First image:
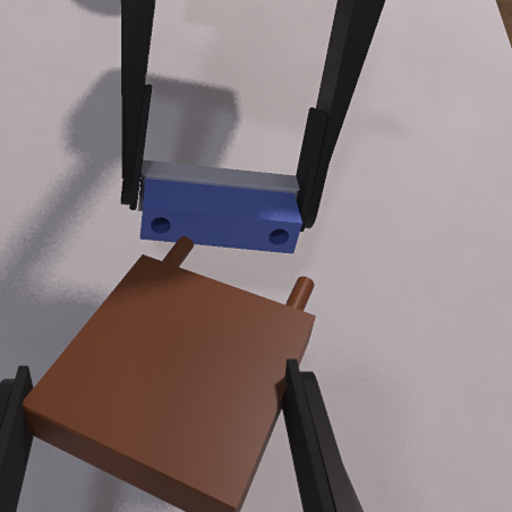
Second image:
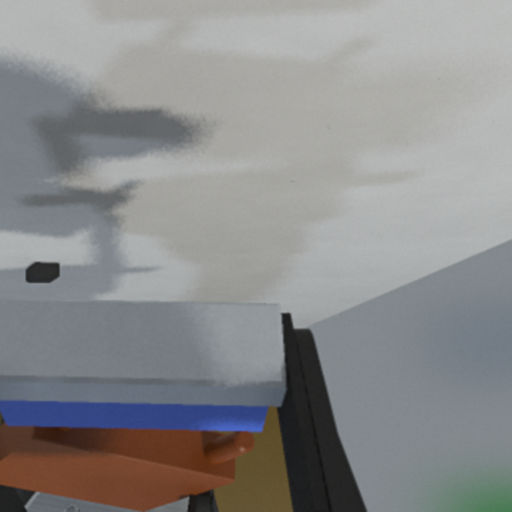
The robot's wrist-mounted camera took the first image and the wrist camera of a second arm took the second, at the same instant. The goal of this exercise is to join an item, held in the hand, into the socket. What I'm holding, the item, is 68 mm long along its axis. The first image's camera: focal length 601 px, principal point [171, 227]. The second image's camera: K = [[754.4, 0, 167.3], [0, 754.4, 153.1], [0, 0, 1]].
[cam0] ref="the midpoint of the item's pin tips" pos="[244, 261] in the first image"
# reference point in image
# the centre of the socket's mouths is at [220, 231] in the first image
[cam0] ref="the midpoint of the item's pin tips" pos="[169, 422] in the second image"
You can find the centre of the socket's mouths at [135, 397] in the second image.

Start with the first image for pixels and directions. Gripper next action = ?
Swing the item's rear end 25° right, pivoting on its leading end. Roll it 3° clockwise, as seen from its rear end. Shift the item 6.0 mm left and 1.6 mm towards the camera. Then push it straight in.
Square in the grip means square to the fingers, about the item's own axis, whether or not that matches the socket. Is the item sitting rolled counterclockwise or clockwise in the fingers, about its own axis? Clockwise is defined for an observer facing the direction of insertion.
clockwise
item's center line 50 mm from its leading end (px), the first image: [163, 397]
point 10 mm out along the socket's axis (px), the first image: [221, 252]
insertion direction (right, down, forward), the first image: [0.02, -0.58, 0.81]
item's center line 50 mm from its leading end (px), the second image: [87, 465]
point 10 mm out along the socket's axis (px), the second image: [137, 416]
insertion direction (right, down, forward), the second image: [-0.01, -0.62, -0.78]
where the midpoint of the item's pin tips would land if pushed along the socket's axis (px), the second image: [168, 398]
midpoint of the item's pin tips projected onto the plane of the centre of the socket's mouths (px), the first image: [240, 233]
